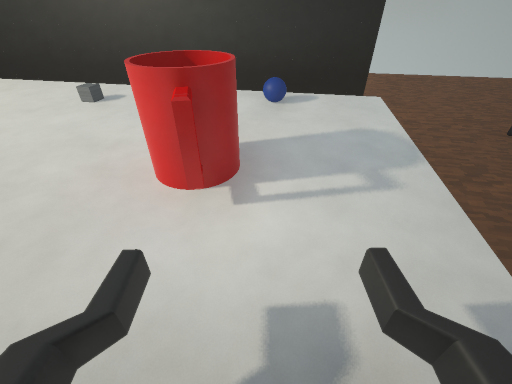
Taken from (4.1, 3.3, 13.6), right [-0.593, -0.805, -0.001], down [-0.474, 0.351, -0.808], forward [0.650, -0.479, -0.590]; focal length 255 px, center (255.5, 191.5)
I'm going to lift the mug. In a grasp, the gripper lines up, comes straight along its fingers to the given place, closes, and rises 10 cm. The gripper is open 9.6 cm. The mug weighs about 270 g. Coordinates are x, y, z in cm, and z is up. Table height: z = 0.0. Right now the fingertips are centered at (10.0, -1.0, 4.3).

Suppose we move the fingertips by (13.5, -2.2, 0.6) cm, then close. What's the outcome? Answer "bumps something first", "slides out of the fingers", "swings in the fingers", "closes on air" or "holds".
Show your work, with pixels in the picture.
Open fingertips: (120, 136) and (237, 136)
Their height above the table: 4.9 cm
Way in: clear.
The fingers overlap it by 3.4 cm from their tips.
Width at the pads: 3.0 cm
Once gripped, the pads press on it head-on.
Weight: about 270 g
Center of mass: (192, 128)
The pads can hold that.
Answer: holds
